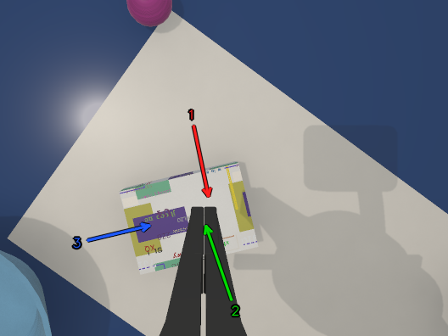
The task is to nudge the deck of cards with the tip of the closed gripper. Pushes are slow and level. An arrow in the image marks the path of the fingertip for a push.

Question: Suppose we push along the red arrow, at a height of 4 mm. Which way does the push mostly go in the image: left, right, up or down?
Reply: down

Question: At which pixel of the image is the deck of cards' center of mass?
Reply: (189, 216)

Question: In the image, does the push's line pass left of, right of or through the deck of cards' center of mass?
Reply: Right of it

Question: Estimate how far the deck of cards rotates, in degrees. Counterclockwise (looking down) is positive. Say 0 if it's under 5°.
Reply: -24
